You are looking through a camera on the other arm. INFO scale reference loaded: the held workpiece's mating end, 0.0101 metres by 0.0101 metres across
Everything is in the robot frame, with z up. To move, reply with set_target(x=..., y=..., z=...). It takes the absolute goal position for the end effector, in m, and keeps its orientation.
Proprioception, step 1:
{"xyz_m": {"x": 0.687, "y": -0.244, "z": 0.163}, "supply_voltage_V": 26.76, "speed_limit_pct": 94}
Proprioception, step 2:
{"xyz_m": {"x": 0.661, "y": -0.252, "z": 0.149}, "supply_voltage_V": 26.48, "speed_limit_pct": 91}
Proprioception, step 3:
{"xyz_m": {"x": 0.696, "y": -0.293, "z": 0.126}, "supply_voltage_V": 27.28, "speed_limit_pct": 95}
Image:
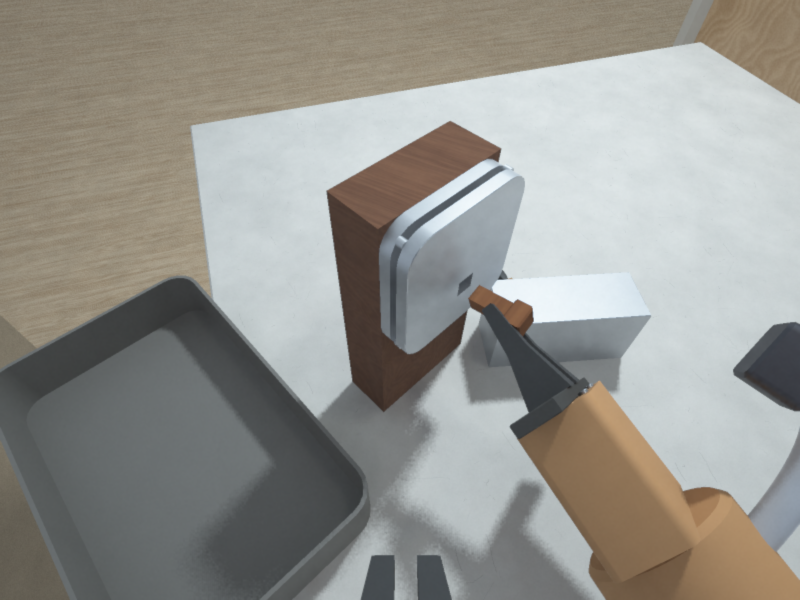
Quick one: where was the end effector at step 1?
{"x": 0.687, "y": -0.244, "z": 0.163}
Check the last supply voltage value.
27.28 V
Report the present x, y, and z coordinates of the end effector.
{"x": 0.696, "y": -0.293, "z": 0.126}
